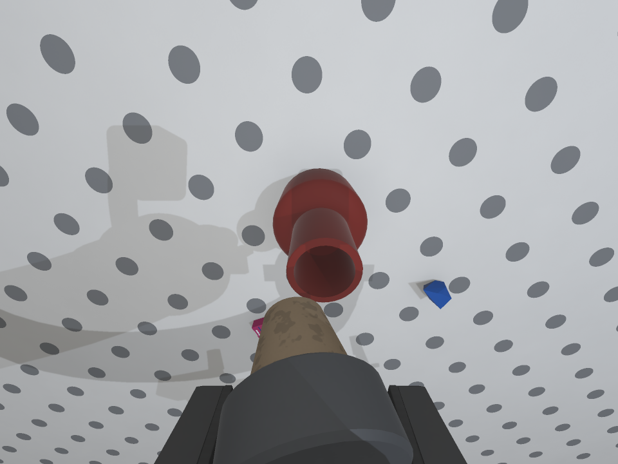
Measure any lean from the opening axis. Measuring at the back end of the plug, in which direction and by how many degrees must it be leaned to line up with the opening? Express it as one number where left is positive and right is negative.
+10°
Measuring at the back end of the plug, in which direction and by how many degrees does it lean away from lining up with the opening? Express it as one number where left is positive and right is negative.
-10°
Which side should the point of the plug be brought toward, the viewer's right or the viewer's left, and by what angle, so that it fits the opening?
The viewer's right, 10°
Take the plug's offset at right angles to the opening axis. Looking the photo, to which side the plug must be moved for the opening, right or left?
Right
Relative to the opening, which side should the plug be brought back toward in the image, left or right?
Right
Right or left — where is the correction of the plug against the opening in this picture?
Right
